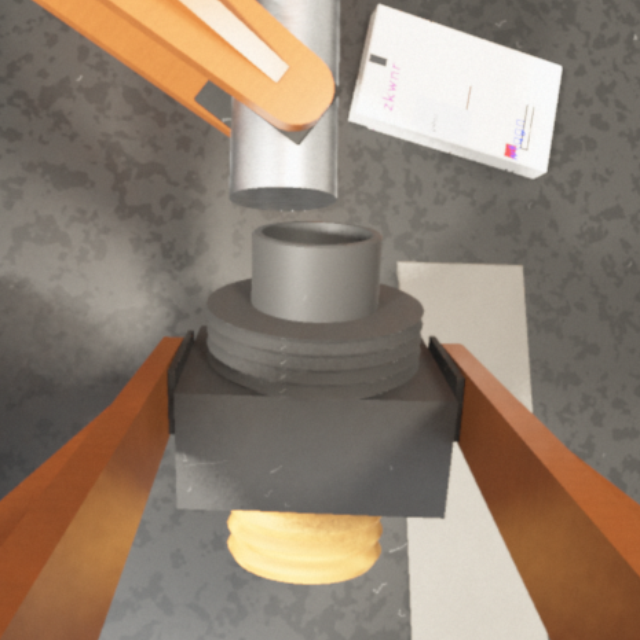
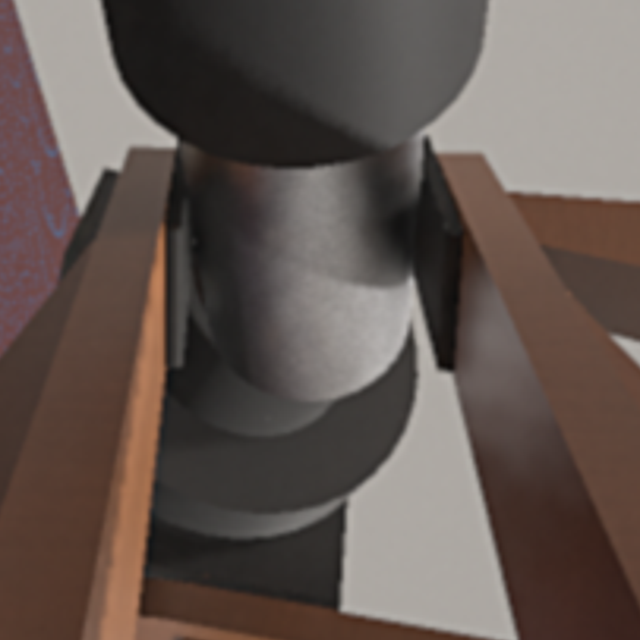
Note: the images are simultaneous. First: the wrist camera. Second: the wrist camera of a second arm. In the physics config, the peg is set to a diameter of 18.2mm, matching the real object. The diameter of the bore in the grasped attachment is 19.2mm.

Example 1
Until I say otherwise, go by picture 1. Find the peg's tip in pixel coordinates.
(282, 199)
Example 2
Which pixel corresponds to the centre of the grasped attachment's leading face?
(317, 232)
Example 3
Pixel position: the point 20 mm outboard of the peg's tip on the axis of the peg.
(280, 317)
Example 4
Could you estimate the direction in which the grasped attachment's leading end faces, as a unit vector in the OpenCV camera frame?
[0.02, -0.96, -0.29]
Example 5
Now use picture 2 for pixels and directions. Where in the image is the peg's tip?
(308, 308)
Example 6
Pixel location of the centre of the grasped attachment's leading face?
(288, 277)
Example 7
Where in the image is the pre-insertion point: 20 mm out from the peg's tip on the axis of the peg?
(312, 404)
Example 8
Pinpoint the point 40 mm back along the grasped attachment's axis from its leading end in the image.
(173, 430)
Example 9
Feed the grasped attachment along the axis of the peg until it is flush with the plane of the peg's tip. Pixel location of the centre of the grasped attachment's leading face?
(286, 250)
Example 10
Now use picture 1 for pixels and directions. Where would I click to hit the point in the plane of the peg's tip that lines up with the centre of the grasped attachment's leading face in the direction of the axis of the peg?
(317, 203)
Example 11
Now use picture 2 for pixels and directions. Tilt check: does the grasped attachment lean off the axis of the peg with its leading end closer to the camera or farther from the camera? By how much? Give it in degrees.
closer, 3 degrees
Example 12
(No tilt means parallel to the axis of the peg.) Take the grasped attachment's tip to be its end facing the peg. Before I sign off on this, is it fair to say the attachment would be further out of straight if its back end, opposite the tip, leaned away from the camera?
Yes
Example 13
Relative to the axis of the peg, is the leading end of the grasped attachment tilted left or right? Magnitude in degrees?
right, 21 degrees
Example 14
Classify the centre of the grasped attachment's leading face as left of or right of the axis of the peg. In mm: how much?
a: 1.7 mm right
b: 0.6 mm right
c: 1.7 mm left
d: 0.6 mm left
c
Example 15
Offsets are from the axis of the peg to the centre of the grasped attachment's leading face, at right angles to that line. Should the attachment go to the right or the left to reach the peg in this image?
The right
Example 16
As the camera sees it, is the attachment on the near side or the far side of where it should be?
the far side
